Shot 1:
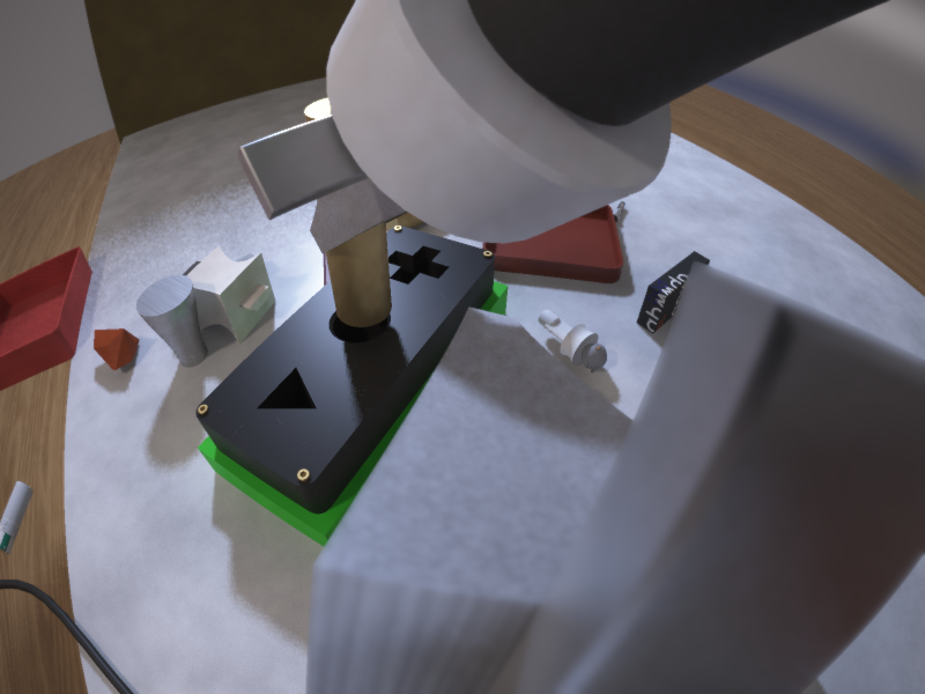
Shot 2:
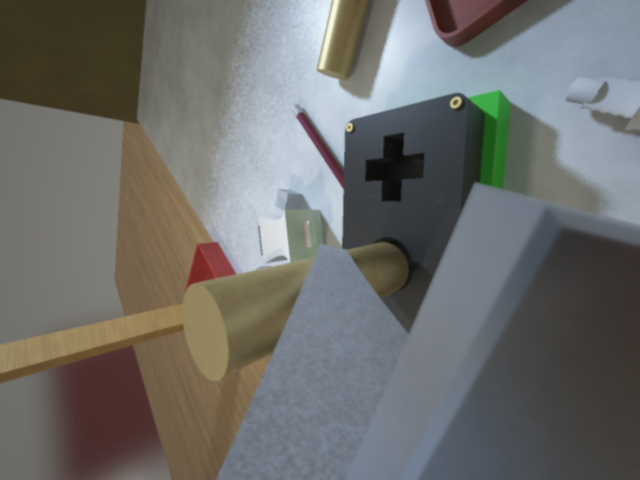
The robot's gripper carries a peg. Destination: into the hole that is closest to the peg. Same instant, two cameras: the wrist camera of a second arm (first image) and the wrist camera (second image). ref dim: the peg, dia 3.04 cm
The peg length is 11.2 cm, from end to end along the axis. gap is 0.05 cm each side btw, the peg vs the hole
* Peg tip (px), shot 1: (363, 307)
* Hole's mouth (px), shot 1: (359, 320)
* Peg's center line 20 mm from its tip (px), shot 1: (360, 278)
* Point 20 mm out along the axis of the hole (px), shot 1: (354, 292)
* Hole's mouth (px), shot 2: (388, 264)
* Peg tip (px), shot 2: (384, 267)
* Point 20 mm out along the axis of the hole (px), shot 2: (369, 269)
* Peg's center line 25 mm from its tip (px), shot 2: (361, 275)
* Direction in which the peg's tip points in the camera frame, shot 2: [0.67, -0.10, 0.74]
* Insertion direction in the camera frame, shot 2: [0.71, -0.07, 0.70]
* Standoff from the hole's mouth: 0.0113 m
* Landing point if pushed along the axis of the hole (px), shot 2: (394, 264)
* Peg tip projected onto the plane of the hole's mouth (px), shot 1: (366, 322)
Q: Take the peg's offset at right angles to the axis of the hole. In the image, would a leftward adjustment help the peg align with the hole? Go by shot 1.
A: Yes
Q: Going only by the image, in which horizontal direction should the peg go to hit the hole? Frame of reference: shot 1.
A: Leftward
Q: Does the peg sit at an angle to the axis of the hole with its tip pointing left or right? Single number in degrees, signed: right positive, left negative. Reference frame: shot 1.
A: -1.3
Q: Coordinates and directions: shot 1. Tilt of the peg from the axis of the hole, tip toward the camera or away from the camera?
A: Away
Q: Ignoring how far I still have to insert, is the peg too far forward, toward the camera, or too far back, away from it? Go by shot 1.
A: It's too far forward.
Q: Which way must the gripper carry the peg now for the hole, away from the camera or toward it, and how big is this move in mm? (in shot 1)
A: Away from the camera, 2.6 mm.
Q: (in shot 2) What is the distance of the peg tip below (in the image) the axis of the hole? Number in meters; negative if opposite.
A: +0.0012
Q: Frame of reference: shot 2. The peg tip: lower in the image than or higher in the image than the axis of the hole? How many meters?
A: Lower, 0.0012 m
